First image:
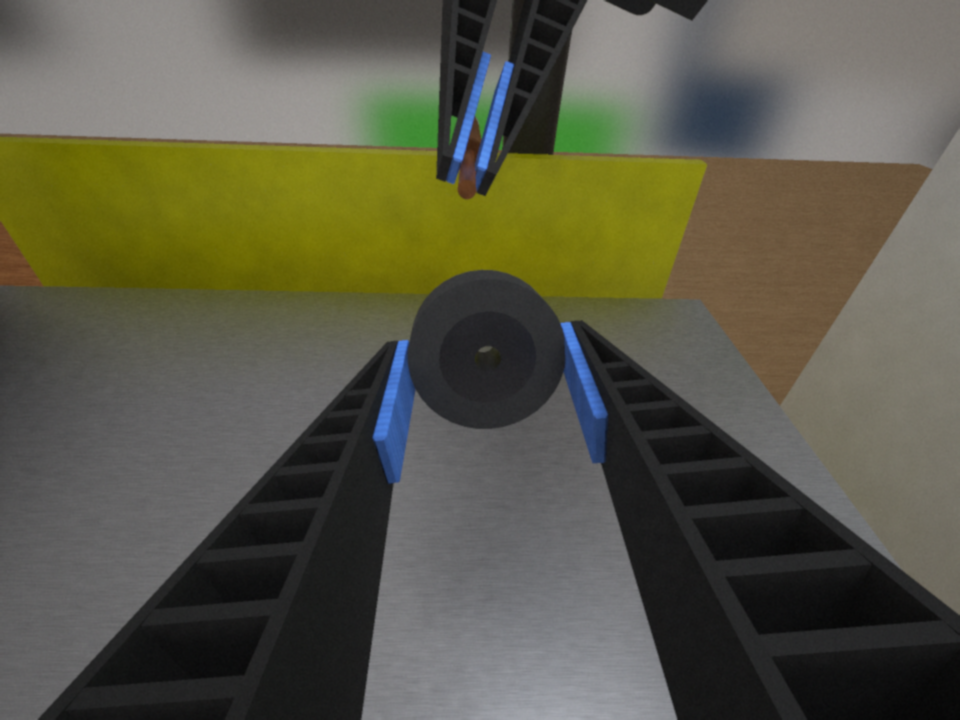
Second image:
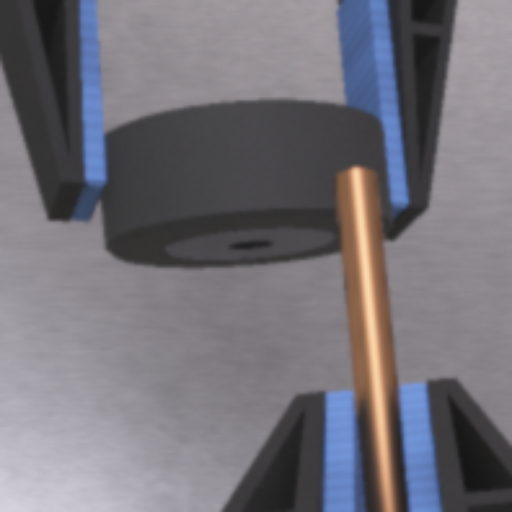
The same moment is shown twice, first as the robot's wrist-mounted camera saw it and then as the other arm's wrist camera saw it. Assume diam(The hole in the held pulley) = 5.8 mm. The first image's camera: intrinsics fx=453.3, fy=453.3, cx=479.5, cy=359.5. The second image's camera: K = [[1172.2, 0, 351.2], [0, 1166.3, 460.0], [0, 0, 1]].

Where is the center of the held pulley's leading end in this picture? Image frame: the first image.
[483, 340]

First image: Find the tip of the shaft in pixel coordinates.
[466, 189]

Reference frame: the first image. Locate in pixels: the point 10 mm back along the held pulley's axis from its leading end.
[486, 354]

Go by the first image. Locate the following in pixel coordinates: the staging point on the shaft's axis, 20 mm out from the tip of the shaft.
[466, 213]

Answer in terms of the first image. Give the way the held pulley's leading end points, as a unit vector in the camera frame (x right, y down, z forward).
[-0.08, -0.35, 0.93]

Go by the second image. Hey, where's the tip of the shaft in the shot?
[355, 177]

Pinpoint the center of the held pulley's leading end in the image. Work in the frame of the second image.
[251, 245]

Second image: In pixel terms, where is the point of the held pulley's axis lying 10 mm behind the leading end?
[243, 163]

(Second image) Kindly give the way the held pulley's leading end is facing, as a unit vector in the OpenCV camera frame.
[0.09, 1.00, 0.02]

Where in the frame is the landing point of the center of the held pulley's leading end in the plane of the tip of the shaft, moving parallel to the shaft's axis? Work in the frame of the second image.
[255, 297]

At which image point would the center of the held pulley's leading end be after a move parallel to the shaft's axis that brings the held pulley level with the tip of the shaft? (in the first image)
[482, 327]

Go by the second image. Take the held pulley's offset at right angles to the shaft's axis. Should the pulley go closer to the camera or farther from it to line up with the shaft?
Closer

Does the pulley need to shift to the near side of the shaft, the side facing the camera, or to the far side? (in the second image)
near

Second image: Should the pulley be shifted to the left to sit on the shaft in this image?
No

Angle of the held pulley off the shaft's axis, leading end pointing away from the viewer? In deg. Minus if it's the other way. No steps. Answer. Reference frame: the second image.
12

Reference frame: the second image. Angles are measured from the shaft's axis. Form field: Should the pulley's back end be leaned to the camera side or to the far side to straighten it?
The back end should be leaned 12° to the far side.

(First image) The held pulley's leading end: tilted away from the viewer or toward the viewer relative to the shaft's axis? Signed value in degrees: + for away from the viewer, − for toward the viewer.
11

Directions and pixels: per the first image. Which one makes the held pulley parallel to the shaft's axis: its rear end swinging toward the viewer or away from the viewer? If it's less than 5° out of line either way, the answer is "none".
Away

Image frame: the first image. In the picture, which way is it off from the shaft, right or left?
right

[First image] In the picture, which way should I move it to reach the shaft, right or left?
left
